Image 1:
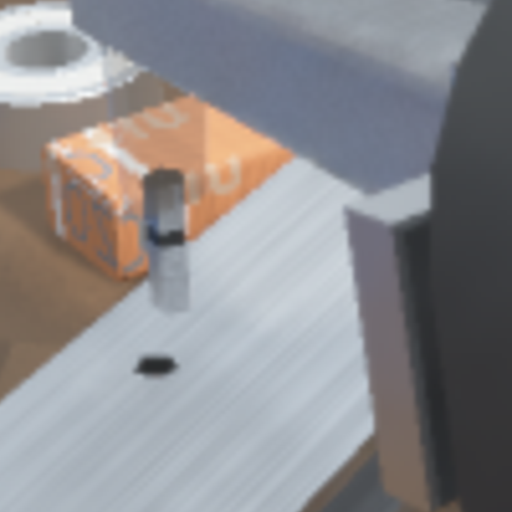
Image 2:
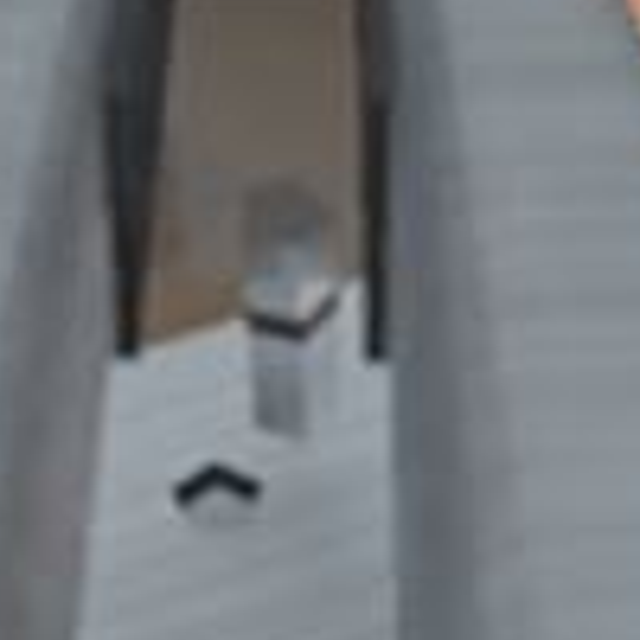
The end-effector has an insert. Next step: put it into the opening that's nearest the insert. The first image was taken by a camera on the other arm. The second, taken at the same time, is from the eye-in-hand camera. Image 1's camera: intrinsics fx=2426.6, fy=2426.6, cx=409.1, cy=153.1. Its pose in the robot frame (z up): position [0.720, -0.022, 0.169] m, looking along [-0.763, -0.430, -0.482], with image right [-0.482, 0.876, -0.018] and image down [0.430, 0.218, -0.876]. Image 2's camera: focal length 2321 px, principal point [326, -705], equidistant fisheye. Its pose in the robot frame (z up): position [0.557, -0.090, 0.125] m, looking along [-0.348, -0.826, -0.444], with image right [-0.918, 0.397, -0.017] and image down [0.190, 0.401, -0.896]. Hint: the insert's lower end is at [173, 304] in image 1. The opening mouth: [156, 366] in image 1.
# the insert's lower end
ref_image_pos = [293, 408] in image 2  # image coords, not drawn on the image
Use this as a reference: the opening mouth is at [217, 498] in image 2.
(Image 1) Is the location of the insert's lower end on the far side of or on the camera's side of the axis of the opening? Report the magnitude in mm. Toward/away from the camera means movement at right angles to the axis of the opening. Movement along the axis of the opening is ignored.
Far side, 4.1 mm
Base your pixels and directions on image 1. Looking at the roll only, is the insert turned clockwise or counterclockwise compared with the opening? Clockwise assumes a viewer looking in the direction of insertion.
Clockwise
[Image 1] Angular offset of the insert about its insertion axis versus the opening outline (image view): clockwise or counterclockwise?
clockwise
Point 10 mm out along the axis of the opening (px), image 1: [150, 291]
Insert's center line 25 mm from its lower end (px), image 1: [158, 109]
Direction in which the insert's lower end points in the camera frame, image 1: [0.02, 0.88, 0.48]
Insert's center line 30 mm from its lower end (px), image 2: [275, 15]
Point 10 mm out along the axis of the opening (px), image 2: [207, 392]
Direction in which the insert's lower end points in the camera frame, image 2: [0.02, 0.90, 0.44]
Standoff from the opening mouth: 5.4 mm
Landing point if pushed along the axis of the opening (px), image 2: [295, 464]
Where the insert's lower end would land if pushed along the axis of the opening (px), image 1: [176, 344]
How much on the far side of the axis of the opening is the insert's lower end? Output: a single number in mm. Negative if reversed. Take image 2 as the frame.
+2.0
